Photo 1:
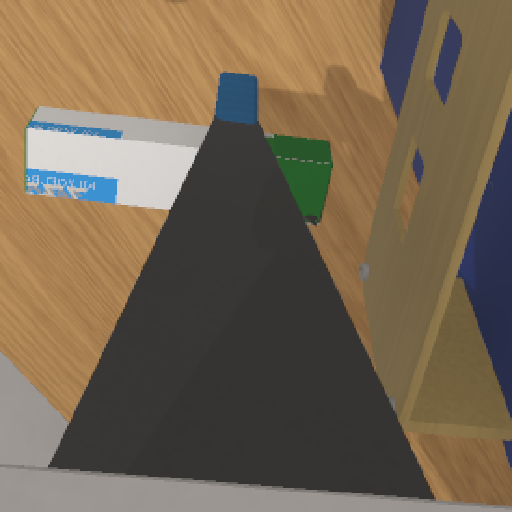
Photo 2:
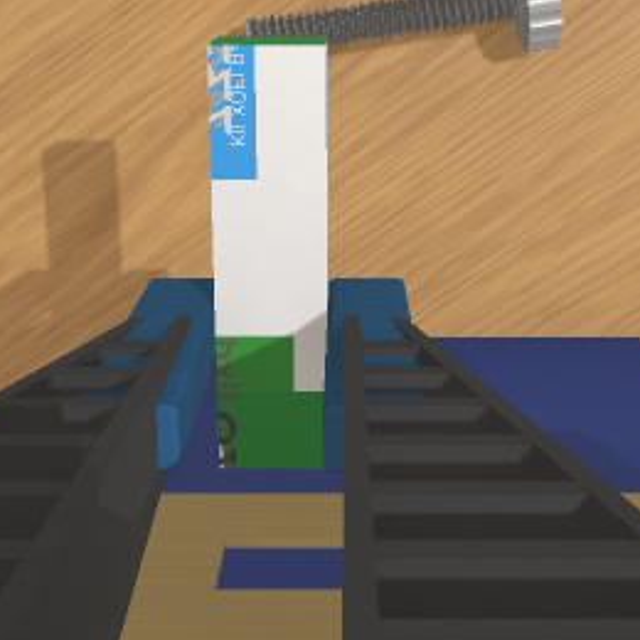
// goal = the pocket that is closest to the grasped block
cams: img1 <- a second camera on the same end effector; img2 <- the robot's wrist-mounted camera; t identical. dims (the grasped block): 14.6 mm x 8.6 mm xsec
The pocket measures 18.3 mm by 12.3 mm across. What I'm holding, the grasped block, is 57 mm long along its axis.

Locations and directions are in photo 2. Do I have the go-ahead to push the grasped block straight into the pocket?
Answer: Yes. It's lined up and straight, so guide it straight in.
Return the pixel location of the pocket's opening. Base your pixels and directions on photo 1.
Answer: x=407, y=189
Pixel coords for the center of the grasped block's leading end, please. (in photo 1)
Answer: x=325, y=183
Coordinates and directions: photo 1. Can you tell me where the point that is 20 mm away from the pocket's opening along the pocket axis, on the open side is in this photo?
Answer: x=308, y=177
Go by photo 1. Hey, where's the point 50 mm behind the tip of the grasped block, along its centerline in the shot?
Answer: x=68, y=153
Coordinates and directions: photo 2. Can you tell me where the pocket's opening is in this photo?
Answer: x=284, y=562
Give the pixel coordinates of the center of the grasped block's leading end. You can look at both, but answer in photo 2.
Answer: x=275, y=455
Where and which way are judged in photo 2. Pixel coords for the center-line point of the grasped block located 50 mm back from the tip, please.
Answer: x=270, y=95
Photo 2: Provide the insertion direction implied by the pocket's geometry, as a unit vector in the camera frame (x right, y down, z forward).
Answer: [0.00, 0.98, 0.21]
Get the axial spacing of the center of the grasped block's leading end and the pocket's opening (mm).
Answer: 16.3 mm
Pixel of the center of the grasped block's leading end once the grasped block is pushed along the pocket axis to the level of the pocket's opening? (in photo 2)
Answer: x=277, y=561
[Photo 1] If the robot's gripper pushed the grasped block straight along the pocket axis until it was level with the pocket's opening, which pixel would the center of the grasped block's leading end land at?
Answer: x=406, y=192
